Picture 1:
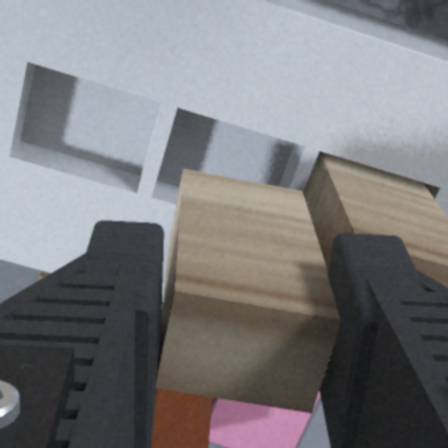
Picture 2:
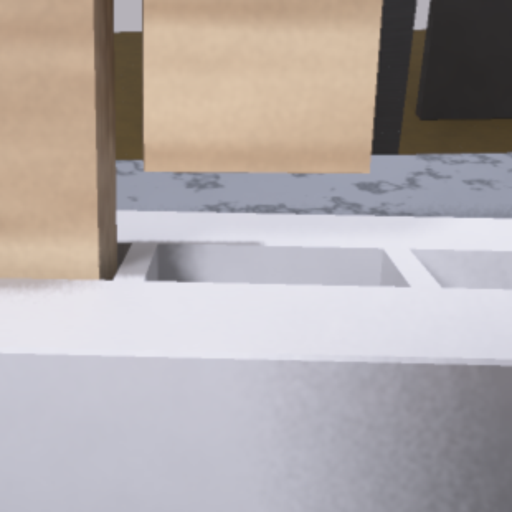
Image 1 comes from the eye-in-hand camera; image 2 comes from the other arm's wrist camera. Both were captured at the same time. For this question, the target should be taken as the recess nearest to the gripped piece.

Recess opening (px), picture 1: [226, 172]
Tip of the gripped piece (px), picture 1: [234, 218]
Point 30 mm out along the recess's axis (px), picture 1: [232, 246]
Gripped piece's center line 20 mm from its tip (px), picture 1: [239, 273]
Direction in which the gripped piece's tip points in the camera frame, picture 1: [0.00, -0.49, 0.87]
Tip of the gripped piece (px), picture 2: [248, 163]
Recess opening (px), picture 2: [273, 263]
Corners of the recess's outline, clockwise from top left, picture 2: [157, 243], [383, 248], [411, 287], [143, 281]
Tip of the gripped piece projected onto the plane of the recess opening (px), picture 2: [245, 252]
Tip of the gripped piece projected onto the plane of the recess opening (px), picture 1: [232, 200]
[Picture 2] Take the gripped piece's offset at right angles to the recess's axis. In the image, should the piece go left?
No
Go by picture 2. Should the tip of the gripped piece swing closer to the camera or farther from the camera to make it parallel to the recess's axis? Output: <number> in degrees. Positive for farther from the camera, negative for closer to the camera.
0
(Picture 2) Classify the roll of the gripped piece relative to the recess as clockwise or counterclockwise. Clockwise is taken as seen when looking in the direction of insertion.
Counterclockwise
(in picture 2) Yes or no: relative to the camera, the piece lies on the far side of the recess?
Yes
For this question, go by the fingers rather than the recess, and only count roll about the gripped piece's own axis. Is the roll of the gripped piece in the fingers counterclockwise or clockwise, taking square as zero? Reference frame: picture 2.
Clockwise
